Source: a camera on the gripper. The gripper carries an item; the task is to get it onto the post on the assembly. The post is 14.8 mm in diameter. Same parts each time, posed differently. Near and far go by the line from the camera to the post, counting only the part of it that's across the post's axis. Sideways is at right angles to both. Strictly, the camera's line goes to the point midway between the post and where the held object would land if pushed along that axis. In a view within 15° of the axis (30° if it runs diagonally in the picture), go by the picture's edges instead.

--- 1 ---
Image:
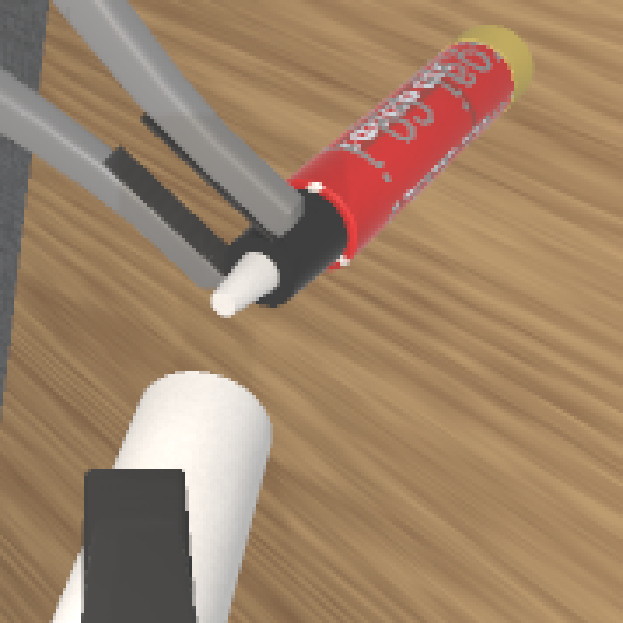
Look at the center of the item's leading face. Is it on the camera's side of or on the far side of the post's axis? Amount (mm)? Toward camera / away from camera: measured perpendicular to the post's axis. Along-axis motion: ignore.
Camera's side, 10.0 mm
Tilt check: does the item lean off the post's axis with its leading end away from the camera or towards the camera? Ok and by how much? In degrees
Away, 13 deg
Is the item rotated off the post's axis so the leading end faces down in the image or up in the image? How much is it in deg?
Up, 17 deg
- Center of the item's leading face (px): (204, 424)
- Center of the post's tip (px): (222, 304)
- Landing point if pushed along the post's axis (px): (304, 325)
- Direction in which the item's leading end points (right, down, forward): [0.28, -0.51, 0.81]

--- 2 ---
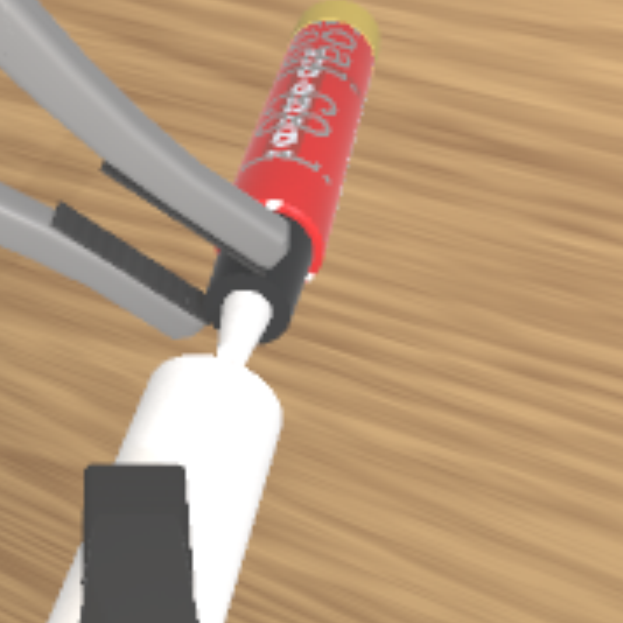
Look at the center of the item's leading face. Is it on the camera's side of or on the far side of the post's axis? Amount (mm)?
Camera's side, 1.6 mm
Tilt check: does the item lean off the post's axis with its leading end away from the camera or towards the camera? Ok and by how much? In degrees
Towards, 5 deg
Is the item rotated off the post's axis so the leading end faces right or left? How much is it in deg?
Right, 1 deg
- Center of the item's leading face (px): (214, 404)
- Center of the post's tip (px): (231, 356)
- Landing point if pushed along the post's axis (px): (233, 347)
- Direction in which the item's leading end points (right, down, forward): [0.32, -0.60, 0.73]

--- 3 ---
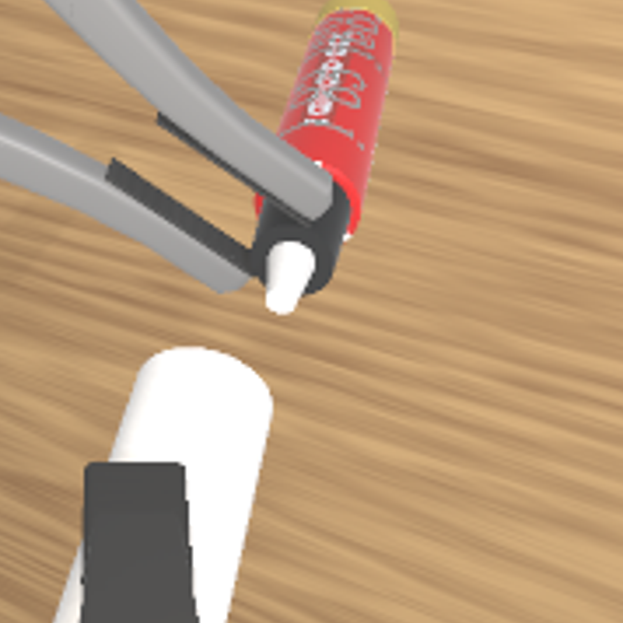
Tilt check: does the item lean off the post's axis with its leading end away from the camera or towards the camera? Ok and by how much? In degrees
Towards, 8 deg
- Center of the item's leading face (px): (204, 395)
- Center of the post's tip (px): (280, 301)
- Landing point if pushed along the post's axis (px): (238, 293)
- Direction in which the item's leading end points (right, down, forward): [0.27, -0.63, 0.73]

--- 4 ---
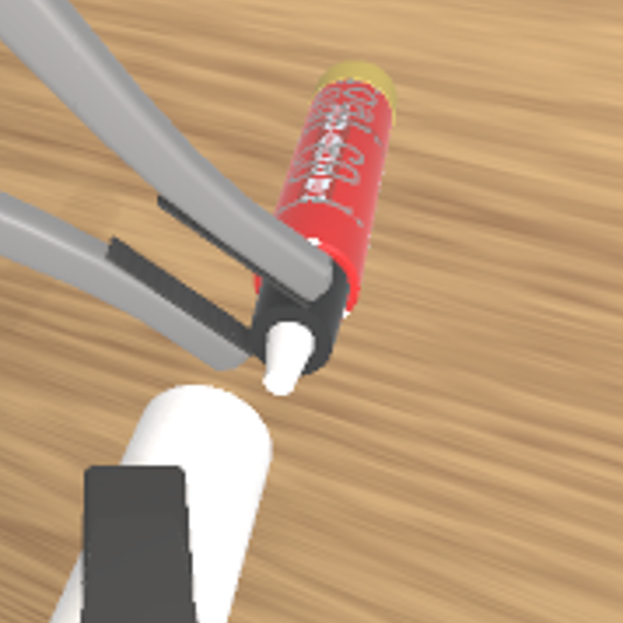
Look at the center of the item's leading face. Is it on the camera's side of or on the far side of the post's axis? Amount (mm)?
Camera's side, 1.3 mm
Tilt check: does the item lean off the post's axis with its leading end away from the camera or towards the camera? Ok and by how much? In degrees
Away, 3 deg
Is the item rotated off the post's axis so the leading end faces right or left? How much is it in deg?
Right, 1 deg
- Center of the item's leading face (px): (204, 440)
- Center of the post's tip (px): (279, 383)
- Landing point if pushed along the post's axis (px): (231, 360)
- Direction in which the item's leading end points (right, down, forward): [0.28, -0.44, 0.85]

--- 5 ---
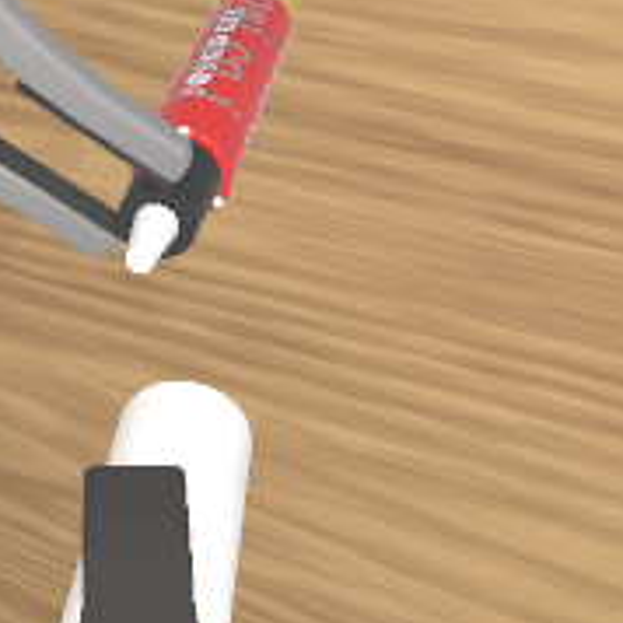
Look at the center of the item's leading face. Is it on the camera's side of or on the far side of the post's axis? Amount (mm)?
Far side, 5.7 mm
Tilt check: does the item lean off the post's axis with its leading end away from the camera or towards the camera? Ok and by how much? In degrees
Away, 6 deg
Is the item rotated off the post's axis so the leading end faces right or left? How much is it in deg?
Left, 4 deg
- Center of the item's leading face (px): (184, 435)
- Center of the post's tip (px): (139, 260)
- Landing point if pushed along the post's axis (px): (222, 325)
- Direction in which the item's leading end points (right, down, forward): [0.18, -0.46, 0.87]

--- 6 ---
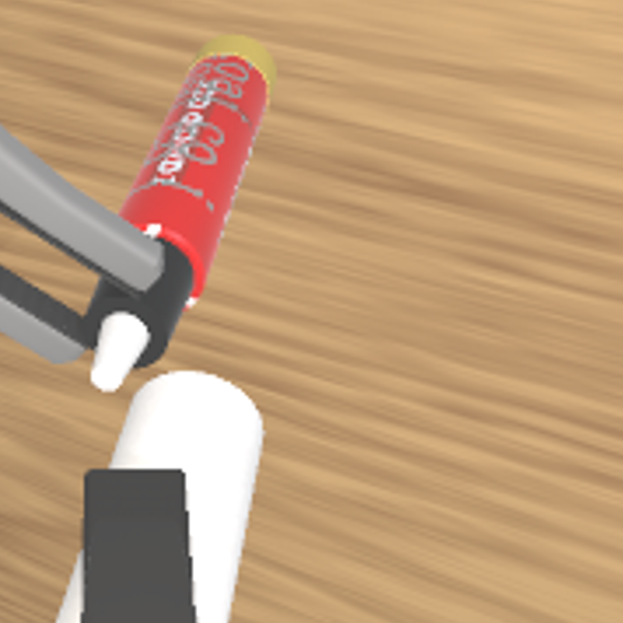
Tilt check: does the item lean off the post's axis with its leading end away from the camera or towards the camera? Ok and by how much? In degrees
Away, 1 deg
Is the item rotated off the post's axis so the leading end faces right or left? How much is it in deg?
Left, 1 deg
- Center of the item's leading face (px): (195, 424)
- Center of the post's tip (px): (105, 378)
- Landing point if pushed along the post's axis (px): (204, 397)
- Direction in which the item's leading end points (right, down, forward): [0.24, -0.51, 0.83]

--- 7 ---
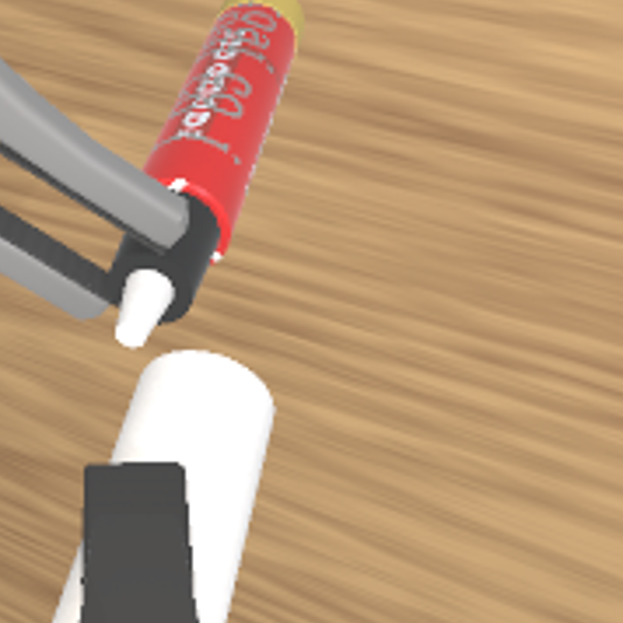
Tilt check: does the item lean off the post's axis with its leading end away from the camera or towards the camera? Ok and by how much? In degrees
Towards, 5 deg
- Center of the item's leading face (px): (205, 399)
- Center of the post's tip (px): (130, 335)
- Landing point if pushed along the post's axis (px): (220, 353)
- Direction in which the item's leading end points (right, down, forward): [0.28, -0.62, 0.74]

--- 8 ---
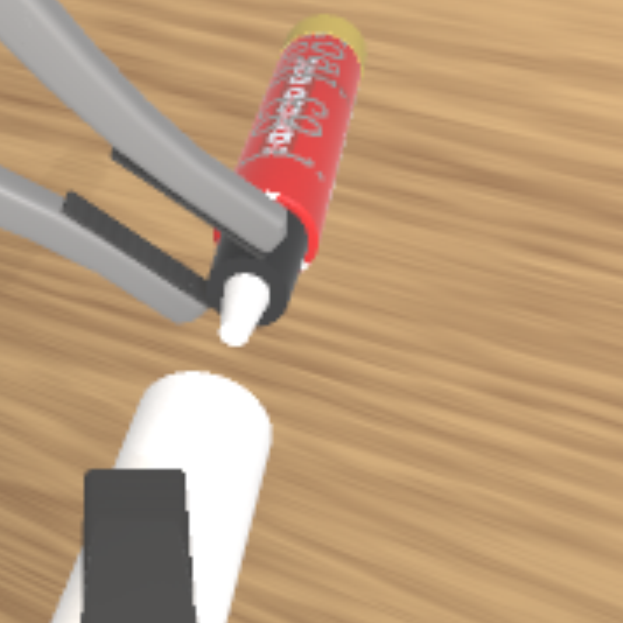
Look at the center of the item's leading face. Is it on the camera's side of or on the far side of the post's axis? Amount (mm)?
0.0 mm
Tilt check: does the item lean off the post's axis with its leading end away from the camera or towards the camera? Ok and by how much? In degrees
0 deg
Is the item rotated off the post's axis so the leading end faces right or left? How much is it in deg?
0 deg
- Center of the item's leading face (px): (204, 424)
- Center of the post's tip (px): (233, 334)
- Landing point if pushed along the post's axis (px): (233, 334)
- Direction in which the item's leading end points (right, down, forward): [0.28, -0.51, 0.81]
